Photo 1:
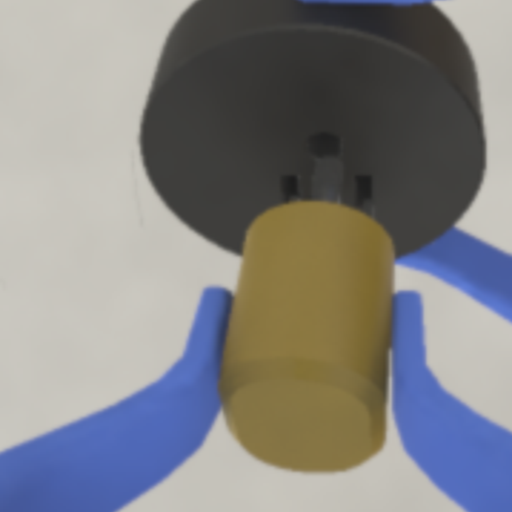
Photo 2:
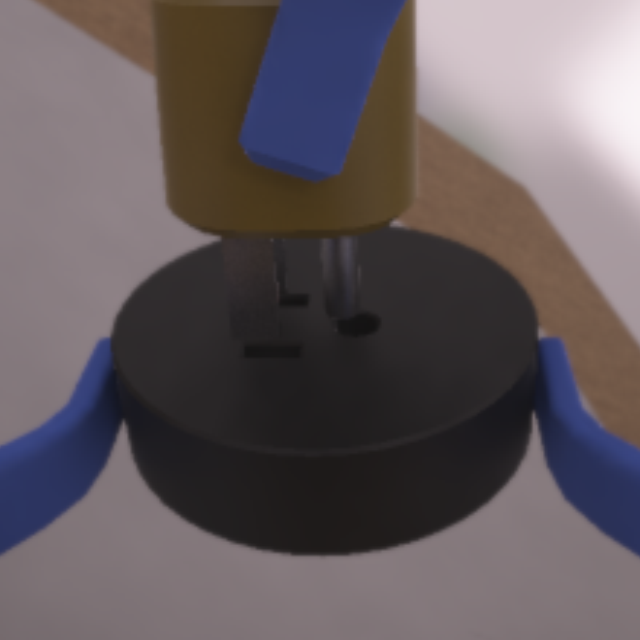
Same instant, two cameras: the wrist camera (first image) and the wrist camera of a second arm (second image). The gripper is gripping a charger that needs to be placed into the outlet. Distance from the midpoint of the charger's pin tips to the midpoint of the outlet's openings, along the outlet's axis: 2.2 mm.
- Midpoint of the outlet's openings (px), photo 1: (326, 172)
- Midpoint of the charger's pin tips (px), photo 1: (331, 188)
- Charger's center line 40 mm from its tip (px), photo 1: (306, 391)
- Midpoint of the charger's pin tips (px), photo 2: (299, 314)
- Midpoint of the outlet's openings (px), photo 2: (313, 323)
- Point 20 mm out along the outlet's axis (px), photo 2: (305, 192)
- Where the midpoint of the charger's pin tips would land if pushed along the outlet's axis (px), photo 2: (300, 327)
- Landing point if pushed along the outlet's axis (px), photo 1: (331, 179)
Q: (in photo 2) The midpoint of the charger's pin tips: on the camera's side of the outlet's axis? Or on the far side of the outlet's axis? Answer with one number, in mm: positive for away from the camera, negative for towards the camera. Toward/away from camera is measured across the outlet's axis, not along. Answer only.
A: -0.8
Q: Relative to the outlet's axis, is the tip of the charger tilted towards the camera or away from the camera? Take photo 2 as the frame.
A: Towards
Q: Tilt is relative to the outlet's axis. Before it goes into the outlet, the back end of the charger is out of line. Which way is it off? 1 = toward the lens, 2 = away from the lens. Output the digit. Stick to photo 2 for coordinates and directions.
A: 2
